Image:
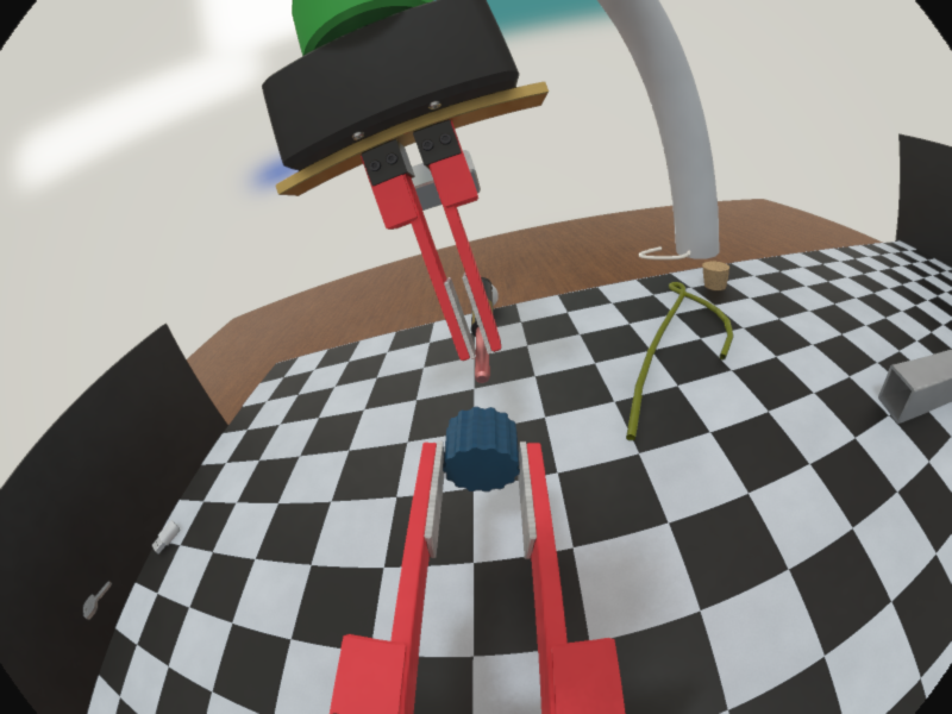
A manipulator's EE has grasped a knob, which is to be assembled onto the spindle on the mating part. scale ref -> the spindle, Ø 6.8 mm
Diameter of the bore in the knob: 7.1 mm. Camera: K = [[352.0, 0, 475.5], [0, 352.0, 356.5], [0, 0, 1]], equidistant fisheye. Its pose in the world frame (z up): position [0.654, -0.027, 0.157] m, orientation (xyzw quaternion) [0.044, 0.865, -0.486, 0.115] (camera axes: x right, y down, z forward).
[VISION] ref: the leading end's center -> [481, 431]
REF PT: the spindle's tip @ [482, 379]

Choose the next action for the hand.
It's lined up and straight, so guide it straight on.

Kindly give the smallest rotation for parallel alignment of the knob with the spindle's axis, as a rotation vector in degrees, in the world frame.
[0, 0, 0]

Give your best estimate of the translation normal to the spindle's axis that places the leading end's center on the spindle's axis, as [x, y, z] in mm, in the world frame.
[0.1, 0.0, 0.0]

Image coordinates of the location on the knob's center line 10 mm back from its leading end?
[481, 451]

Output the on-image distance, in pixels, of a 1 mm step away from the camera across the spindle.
1.7

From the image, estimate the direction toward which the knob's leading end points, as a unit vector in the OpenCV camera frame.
[0.02, -0.58, 0.81]

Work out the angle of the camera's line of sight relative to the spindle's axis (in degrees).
39

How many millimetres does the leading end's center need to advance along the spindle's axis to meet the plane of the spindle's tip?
32.3 mm

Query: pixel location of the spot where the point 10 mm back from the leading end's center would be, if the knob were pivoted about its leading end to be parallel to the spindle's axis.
[481, 451]

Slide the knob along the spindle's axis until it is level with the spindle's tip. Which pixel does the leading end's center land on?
[482, 379]

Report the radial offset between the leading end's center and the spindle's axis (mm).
0.1
